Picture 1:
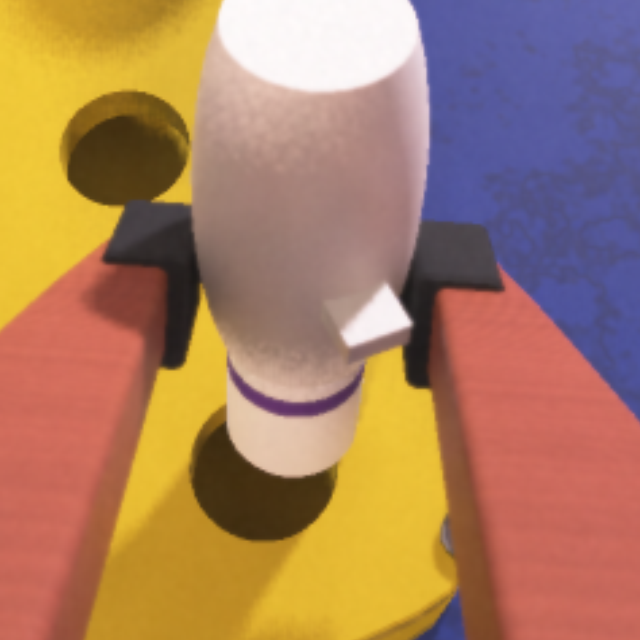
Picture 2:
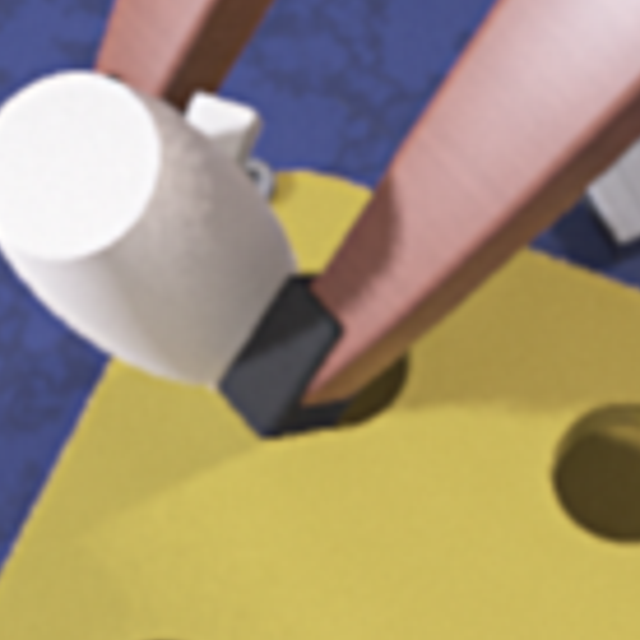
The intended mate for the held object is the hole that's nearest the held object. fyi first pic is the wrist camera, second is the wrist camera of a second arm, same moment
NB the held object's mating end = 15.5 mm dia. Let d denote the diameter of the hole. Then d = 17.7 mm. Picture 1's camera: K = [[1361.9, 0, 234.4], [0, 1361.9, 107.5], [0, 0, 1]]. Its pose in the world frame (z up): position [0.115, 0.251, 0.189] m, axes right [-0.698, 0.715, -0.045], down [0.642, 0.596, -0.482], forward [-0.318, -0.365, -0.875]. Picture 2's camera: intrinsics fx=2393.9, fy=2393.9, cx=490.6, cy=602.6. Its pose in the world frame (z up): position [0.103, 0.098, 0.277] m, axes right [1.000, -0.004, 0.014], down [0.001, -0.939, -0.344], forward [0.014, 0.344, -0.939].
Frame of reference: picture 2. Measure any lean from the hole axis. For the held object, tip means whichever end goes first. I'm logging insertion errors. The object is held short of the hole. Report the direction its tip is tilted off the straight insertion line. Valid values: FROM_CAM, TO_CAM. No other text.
FROM_CAM
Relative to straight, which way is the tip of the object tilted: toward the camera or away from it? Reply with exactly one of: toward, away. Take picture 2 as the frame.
away
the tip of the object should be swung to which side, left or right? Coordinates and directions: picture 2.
left
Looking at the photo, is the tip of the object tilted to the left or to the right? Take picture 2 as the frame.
To the right.
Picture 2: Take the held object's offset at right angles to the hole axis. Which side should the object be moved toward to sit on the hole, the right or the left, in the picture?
right
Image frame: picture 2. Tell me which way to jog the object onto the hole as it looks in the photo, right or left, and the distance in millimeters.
Right, 5.8 millimeters
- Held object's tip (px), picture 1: (291, 421)
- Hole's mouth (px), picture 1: (263, 465)
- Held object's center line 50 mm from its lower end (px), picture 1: (311, 125)
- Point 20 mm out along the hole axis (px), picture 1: (258, 418)
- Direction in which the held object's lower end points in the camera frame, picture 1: [-0.01, 0.71, 0.70]
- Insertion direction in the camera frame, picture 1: [0.04, 0.48, 0.87]
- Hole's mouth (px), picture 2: (334, 360)
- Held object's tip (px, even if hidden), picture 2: (283, 357)
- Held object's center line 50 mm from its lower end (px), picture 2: (120, 213)
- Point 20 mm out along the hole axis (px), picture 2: (325, 279)
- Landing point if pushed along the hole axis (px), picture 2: (284, 366)
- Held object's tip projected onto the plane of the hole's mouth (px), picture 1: (291, 426)
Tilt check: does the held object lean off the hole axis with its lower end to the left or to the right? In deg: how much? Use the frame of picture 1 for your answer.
Left, 3 degrees
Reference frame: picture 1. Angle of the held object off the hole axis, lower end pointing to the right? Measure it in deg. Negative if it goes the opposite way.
-3
